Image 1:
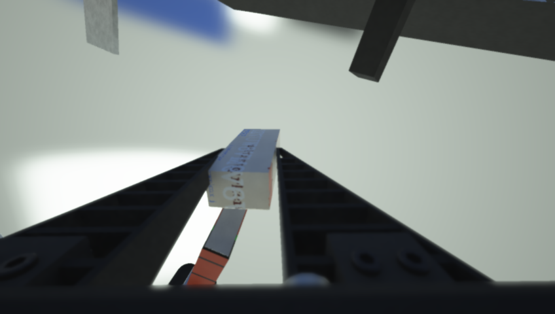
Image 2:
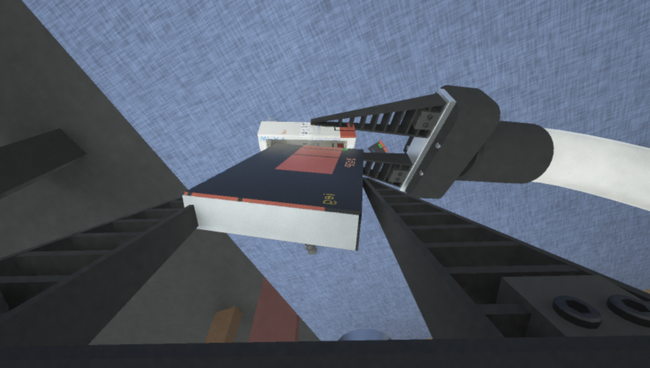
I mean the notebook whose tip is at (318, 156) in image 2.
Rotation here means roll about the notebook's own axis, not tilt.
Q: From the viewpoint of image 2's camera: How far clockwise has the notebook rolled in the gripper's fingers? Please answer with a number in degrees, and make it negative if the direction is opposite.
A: 4
